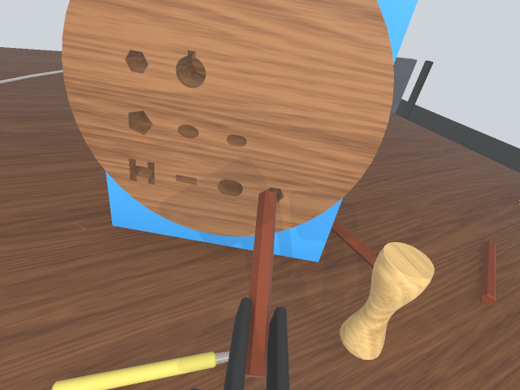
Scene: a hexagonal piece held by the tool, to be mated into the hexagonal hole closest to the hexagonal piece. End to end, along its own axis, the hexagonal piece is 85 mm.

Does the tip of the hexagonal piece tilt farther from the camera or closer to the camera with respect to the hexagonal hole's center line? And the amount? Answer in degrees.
closer, 23 deg

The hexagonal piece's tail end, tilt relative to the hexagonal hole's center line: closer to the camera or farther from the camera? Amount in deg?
farther, 23 deg

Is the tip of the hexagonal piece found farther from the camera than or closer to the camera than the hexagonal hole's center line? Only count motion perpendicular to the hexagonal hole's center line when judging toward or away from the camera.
closer

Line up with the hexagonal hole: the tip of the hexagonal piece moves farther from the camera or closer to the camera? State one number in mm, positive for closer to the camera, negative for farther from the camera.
-5.3

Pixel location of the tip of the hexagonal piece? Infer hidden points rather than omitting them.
(267, 194)

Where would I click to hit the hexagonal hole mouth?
(273, 195)

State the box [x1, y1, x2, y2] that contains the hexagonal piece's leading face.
[260, 190, 275, 199]

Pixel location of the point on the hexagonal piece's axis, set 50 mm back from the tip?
(260, 287)

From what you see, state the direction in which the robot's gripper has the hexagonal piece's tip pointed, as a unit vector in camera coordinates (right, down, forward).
[0.08, -0.83, 0.56]

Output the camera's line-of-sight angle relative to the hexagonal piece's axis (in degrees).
56 deg

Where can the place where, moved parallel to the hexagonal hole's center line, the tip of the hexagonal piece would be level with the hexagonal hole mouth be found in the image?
(268, 187)
